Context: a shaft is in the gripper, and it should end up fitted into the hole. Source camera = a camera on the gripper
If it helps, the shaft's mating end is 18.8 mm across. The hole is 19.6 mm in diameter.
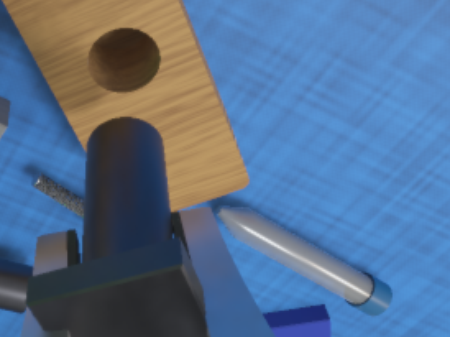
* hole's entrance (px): x=123, y=61
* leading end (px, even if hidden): x=124, y=144
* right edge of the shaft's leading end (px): x=155, y=141
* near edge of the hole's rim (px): x=119, y=28
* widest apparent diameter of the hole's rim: 74 px
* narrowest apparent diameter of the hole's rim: 64 px
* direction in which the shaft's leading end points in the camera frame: [0.07, -0.60, 0.80]
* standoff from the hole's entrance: 26 mm
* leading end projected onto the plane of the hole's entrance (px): x=118, y=91
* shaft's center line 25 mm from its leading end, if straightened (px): x=132, y=210
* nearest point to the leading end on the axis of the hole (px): x=131, y=112

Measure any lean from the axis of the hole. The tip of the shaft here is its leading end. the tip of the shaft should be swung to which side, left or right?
left

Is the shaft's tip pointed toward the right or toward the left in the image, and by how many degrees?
Toward the right, 3°

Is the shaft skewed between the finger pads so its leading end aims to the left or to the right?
right

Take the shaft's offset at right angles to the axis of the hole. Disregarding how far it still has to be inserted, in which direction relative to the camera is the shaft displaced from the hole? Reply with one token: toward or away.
away
